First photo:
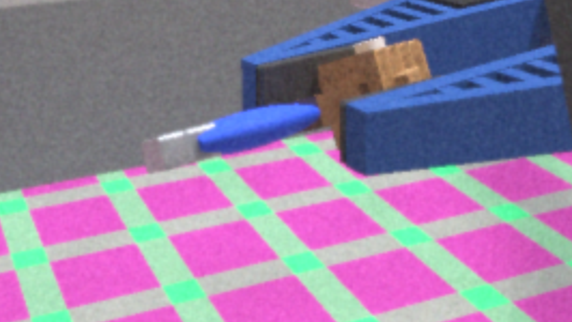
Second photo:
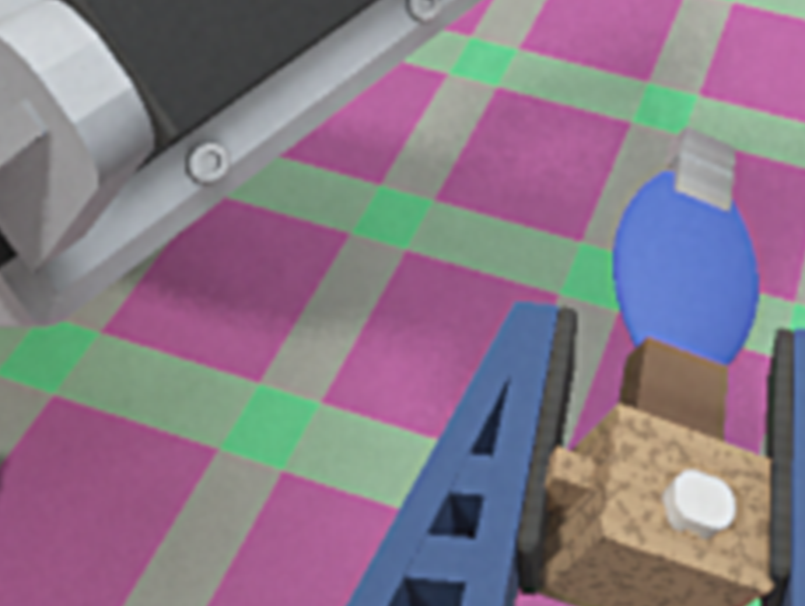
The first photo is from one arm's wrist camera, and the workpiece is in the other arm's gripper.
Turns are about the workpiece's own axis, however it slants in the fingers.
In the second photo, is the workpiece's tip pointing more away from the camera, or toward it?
Away
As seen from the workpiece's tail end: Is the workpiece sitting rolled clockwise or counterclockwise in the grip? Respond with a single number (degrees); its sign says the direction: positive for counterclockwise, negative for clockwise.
-25
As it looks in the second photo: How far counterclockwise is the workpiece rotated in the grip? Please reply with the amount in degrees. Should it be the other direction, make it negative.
-25
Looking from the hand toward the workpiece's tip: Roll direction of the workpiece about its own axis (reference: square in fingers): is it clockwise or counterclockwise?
Clockwise
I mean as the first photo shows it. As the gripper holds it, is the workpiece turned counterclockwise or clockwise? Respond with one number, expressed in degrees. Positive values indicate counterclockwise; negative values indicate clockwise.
+25
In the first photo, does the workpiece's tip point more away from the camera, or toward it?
Toward
